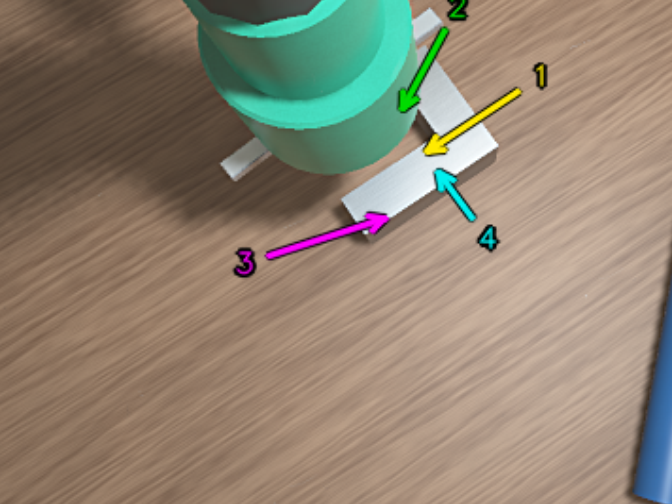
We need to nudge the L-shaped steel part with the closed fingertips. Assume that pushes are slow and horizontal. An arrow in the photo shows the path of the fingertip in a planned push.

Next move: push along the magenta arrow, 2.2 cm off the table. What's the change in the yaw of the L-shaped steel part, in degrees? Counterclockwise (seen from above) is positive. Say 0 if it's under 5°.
11
